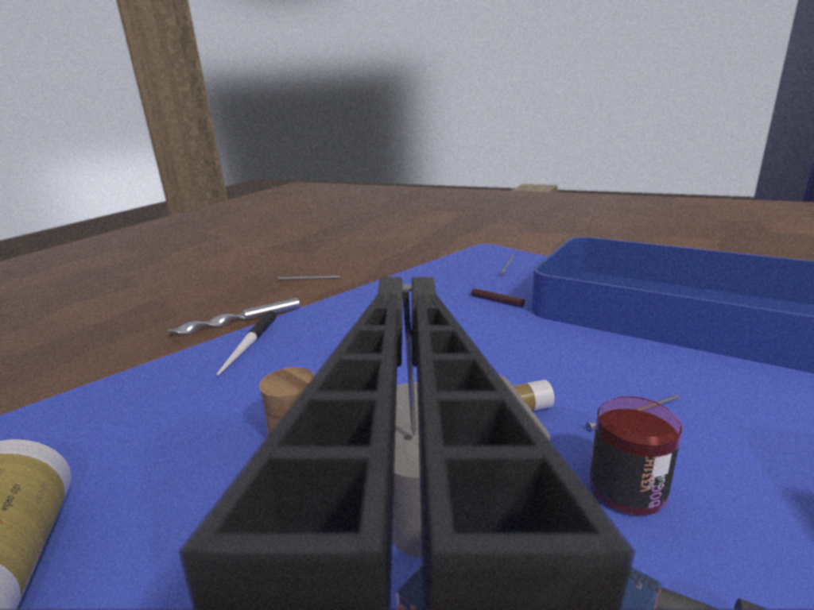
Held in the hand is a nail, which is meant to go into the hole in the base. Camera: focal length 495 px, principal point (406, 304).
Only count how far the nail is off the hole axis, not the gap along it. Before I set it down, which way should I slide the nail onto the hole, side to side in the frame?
Left
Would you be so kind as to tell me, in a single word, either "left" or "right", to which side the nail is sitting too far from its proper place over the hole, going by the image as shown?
right
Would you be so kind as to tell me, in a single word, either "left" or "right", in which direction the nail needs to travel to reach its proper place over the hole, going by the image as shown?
left
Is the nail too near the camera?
Yes
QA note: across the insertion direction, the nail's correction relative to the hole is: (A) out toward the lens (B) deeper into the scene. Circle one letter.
B
